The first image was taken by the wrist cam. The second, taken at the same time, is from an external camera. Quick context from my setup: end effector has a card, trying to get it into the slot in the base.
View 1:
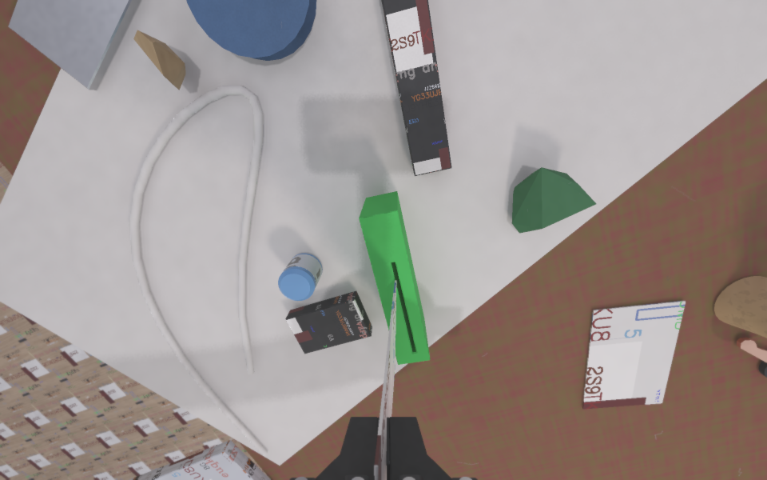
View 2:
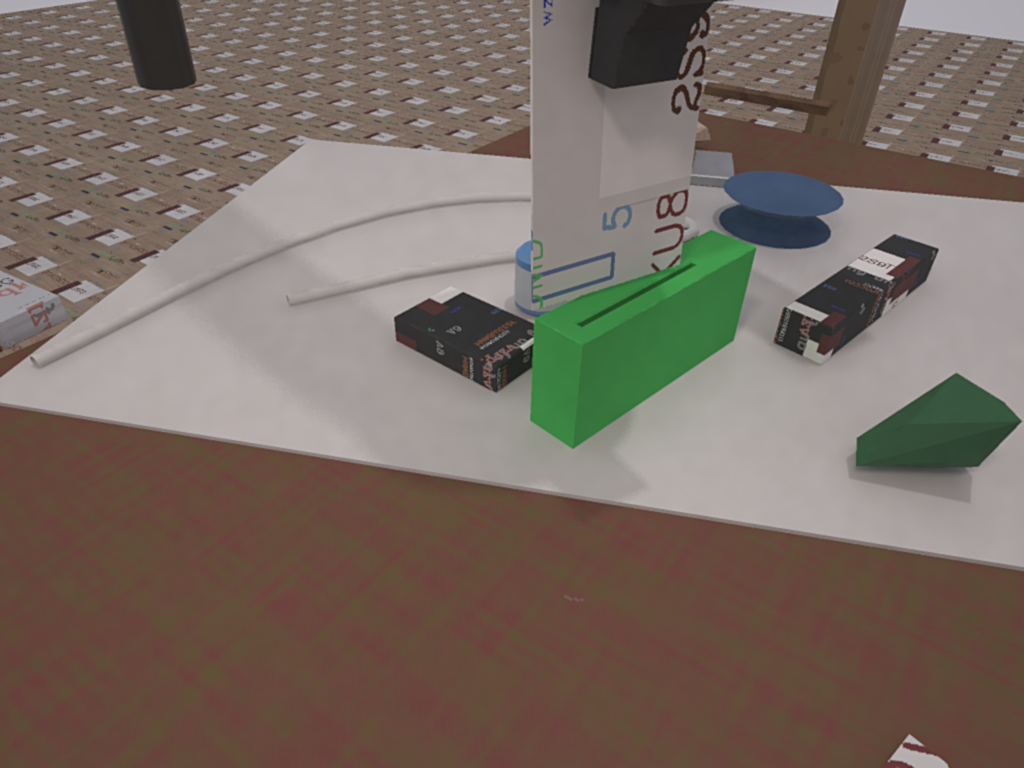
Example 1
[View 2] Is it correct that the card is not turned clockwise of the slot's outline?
No

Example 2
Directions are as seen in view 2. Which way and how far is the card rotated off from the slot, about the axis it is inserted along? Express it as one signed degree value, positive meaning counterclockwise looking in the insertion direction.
-12.8°
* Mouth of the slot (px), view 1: [404, 310]
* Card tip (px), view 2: [609, 286]
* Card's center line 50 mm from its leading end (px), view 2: [620, 110]
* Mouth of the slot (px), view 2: [640, 291]

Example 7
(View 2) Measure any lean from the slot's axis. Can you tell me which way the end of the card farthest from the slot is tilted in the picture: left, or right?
Left

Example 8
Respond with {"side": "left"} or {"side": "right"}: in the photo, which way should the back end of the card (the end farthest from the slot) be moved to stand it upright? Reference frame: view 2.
{"side": "right"}
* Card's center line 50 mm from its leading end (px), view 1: [387, 411]

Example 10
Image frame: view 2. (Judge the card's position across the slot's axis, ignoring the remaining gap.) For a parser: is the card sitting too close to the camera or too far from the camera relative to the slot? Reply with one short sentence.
It is too close to the camera.

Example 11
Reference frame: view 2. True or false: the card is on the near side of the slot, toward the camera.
True
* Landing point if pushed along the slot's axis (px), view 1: [394, 324]
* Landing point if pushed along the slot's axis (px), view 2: [608, 290]
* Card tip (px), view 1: [394, 325]

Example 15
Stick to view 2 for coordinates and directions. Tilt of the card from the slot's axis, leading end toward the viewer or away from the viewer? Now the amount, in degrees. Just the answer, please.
Toward, 1.7°

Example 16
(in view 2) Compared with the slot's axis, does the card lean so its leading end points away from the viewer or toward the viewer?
Toward
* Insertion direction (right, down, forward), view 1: [0.04, -0.37, 0.93]
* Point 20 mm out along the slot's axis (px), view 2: [650, 228]
